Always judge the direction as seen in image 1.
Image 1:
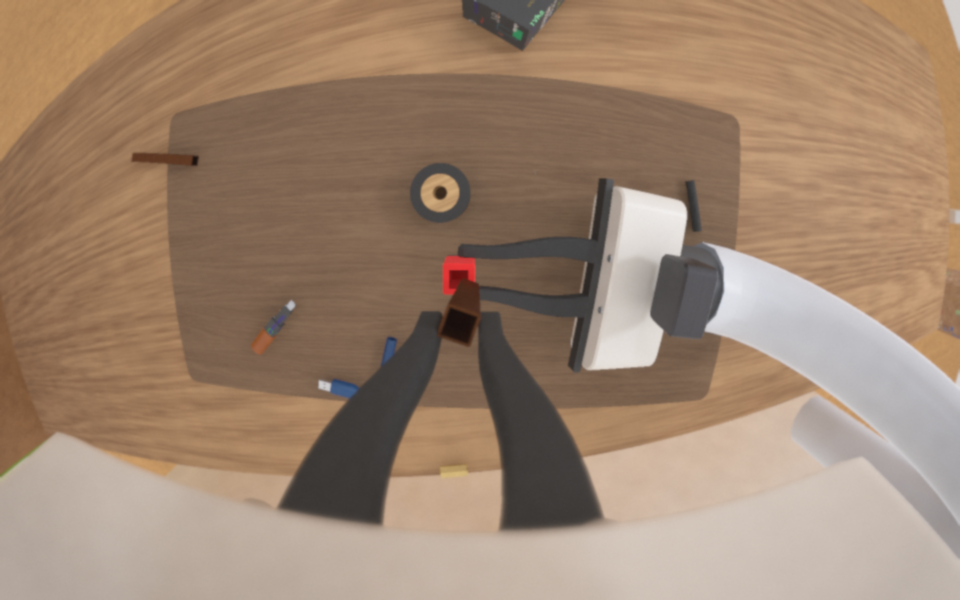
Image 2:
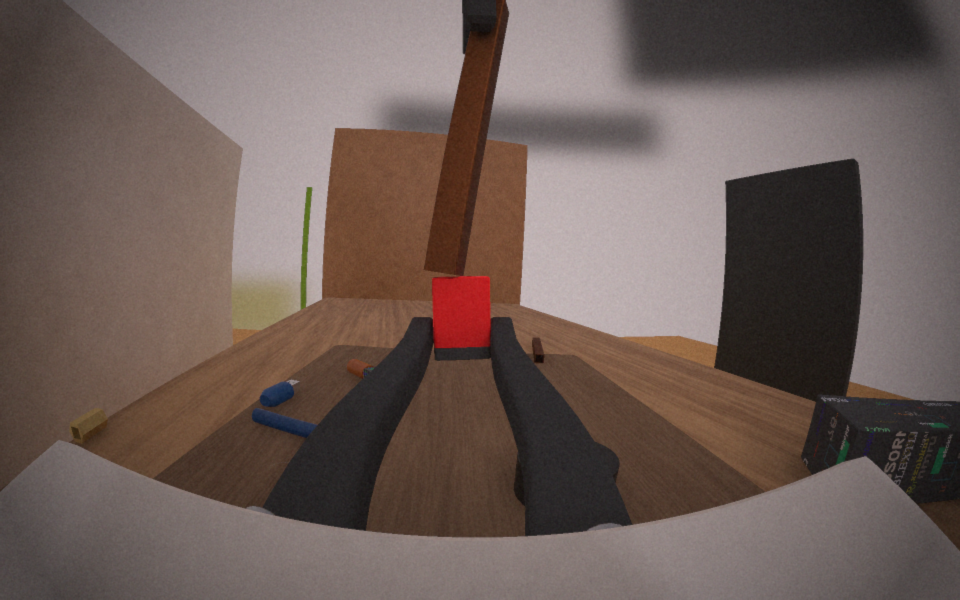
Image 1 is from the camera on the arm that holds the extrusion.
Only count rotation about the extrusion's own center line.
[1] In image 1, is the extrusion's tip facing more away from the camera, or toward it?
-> away
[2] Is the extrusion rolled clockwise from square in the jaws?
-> yes
